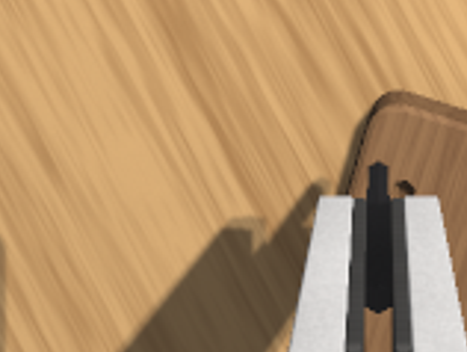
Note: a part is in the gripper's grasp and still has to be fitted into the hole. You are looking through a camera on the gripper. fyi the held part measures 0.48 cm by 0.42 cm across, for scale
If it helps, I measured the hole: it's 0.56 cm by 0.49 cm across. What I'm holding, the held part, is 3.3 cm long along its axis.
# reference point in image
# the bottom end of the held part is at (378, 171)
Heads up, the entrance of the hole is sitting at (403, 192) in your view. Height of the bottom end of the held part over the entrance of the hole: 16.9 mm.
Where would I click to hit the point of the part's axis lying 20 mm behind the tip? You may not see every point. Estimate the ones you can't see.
(378, 241)
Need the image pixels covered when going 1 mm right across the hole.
4.5
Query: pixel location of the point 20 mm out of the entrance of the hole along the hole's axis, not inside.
(402, 257)
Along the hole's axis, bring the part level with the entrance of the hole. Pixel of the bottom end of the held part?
(380, 125)
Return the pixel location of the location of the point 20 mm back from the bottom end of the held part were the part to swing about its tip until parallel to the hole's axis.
(374, 242)
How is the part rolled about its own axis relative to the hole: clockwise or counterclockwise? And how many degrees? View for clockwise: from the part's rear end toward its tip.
Unclear from this view: probably between 1.0° clockwise and 32.0° counterclockwise. I'd look again from closer, or from another side.
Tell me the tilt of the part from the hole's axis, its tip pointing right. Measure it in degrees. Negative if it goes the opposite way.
-2.1
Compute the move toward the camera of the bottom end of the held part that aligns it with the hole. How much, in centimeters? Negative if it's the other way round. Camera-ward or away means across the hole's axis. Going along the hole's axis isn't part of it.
-1.5
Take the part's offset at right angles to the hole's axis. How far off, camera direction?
15 mm too close to the camera.
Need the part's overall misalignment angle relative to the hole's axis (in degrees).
2.2°
